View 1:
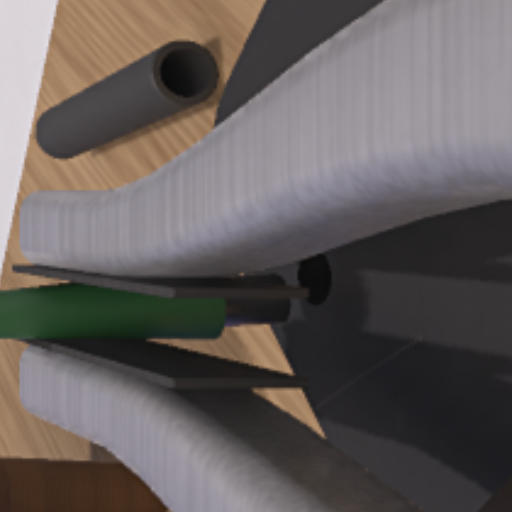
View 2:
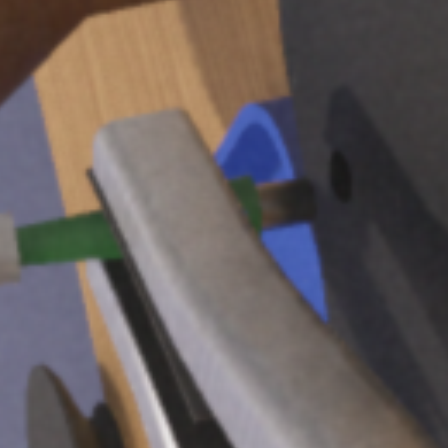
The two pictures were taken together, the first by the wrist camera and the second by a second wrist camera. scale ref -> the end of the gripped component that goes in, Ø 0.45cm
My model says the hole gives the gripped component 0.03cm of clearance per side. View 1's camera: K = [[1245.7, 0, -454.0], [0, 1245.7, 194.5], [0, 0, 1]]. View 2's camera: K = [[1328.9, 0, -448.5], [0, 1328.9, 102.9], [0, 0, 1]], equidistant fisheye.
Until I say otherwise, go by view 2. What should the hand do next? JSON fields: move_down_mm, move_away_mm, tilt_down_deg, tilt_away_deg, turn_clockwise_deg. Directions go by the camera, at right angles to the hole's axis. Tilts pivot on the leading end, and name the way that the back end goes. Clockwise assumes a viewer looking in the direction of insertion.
{"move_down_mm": -1.5, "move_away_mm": -1.2, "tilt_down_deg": 2, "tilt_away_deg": -8, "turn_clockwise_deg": 0}
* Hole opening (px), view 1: (314, 276)
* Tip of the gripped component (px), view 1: (279, 298)
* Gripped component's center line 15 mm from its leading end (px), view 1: (104, 308)
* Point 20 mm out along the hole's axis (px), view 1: (89, 276)
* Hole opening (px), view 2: (340, 176)
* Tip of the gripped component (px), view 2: (309, 199)
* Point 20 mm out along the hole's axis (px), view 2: (151, 215)
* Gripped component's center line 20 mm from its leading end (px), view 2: (112, 232)
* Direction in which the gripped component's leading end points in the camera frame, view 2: [0.95, -0.15, -0.28]
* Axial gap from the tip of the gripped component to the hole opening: 3 mm
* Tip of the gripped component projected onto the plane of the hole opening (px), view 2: (338, 193)
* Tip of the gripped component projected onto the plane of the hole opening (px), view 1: (315, 298)
